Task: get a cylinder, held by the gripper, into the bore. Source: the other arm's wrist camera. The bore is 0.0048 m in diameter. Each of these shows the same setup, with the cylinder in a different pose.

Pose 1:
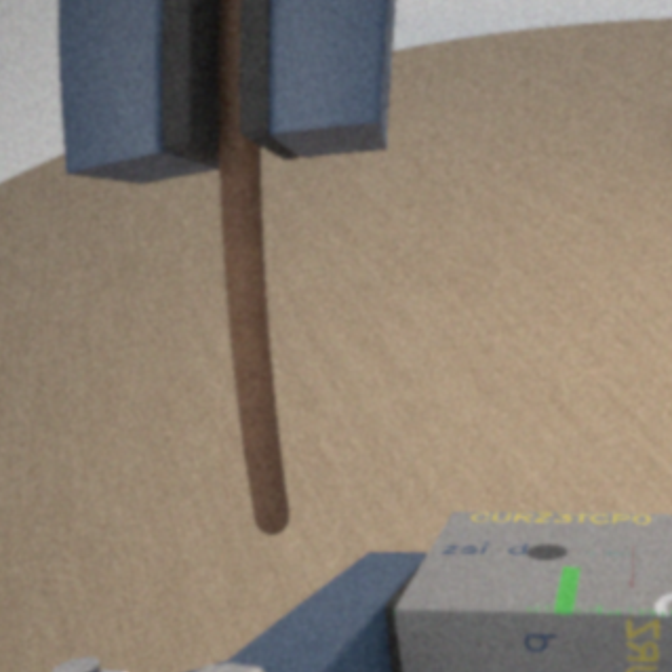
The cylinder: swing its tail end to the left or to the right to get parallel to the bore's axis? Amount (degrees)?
1.4 degrees left
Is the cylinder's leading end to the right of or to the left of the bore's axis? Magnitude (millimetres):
31 mm left
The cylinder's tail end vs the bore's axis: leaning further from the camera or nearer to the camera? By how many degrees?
4.6 degrees nearer
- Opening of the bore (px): [547, 552]
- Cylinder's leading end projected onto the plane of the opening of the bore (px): [283, 582]

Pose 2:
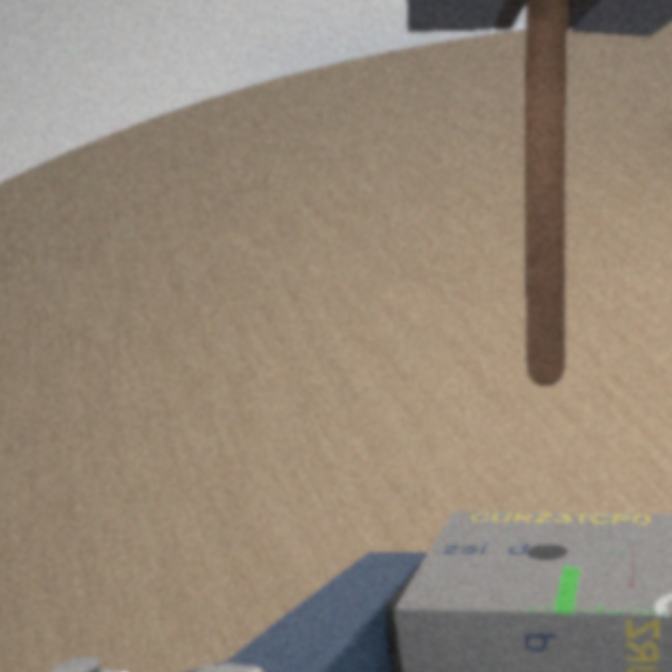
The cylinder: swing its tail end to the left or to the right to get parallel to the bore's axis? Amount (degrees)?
0.0 degrees
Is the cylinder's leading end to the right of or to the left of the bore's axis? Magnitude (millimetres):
0 mm
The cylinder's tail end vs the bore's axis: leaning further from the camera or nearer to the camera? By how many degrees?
0.0 degrees
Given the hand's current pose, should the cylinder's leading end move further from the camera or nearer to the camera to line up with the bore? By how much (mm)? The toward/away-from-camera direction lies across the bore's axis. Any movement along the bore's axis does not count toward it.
2 mm further
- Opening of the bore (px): [547, 552]
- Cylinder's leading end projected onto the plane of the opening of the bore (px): [549, 558]

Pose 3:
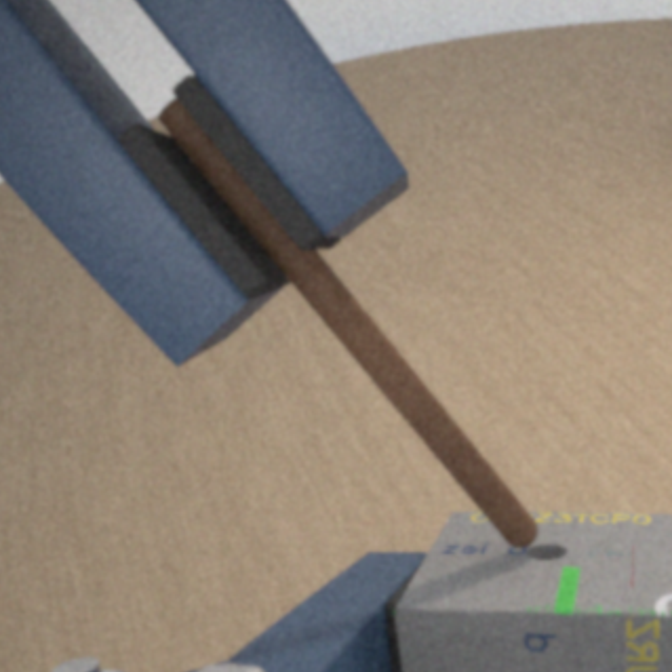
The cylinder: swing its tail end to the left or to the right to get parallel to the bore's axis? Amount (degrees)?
34.0 degrees right
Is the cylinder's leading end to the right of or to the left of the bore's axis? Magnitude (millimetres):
2 mm left
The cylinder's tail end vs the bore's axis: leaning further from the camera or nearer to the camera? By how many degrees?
5.2 degrees nearer
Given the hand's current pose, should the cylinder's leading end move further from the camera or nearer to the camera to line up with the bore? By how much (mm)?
0 mm
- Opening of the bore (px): [547, 552]
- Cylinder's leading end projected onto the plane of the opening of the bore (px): [531, 551]

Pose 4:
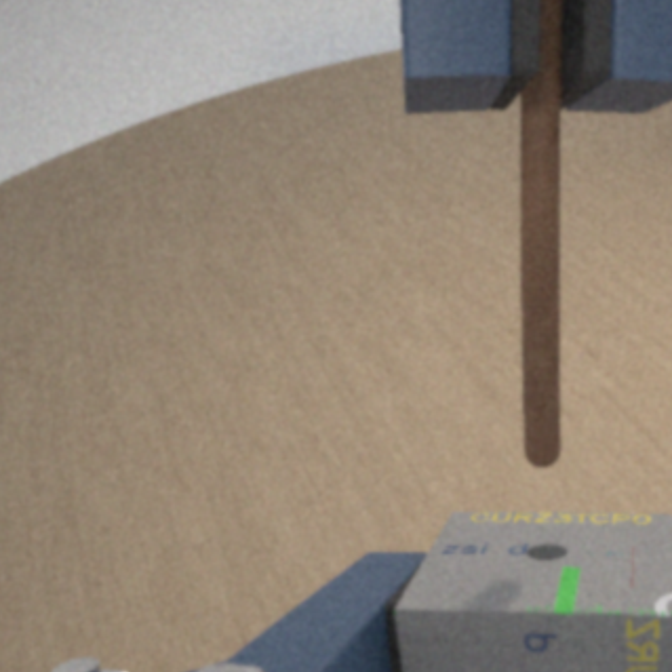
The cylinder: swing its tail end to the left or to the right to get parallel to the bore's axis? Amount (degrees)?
0.0 degrees
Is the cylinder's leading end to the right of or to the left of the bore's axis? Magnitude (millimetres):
0 mm
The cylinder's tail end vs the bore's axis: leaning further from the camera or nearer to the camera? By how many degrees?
0.1 degrees further
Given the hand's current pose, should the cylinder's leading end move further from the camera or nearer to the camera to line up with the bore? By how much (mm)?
0 mm
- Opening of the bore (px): [547, 552]
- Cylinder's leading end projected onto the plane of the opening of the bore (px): [545, 552]

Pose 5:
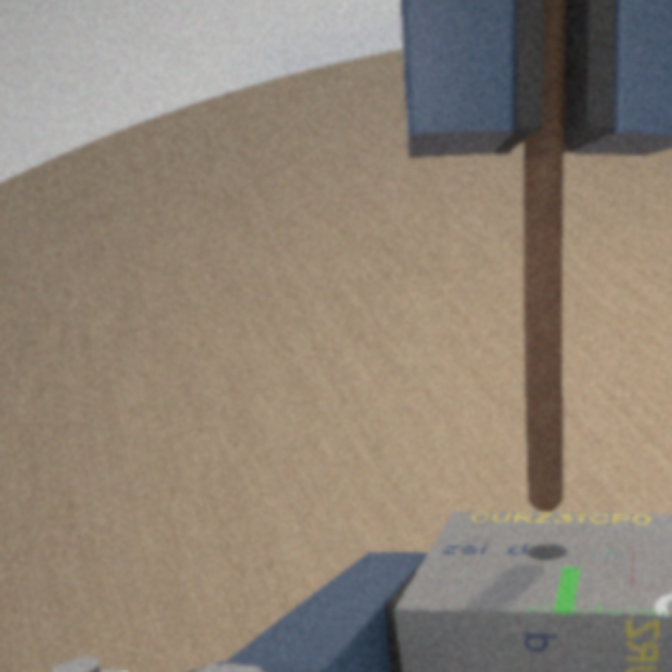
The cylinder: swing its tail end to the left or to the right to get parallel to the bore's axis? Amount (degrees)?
0.2 degrees left
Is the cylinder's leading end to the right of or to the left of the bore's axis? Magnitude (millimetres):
0 mm
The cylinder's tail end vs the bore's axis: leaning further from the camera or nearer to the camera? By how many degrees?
0.2 degrees further
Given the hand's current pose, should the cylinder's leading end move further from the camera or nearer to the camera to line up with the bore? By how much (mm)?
0 mm
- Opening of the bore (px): [547, 552]
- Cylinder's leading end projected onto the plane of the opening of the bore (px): [547, 552]
